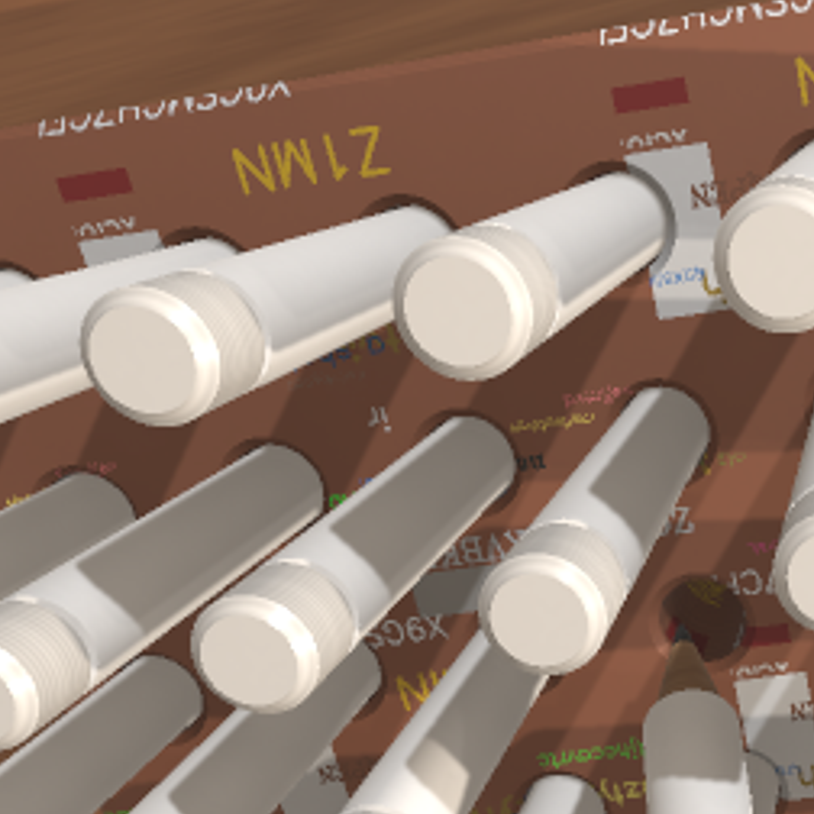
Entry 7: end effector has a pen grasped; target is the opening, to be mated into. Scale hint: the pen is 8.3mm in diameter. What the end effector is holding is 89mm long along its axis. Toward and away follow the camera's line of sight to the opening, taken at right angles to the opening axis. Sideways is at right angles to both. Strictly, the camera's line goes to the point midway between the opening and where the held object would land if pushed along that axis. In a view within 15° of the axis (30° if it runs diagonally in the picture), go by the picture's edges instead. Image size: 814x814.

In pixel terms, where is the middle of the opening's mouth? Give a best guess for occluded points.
(701, 624)

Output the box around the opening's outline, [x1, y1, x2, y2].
[657, 581, 746, 665]

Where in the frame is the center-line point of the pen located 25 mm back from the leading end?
(697, 790)

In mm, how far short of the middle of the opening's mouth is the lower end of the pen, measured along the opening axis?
10 mm

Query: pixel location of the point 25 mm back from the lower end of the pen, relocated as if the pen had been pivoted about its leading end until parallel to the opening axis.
(637, 736)

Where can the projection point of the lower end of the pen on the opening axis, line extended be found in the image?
(689, 658)

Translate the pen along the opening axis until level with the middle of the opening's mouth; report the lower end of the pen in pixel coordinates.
(694, 595)

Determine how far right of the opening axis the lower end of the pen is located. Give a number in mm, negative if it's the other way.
-2

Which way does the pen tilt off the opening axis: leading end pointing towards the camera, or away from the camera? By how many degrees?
towards, 7°

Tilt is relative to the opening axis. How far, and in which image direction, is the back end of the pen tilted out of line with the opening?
14° to the right

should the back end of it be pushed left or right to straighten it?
left

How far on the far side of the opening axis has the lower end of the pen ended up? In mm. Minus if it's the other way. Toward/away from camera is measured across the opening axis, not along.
-3

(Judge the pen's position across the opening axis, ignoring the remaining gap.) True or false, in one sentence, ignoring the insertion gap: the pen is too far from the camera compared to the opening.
False, it is not too far from the camera.

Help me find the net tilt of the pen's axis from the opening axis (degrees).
16°
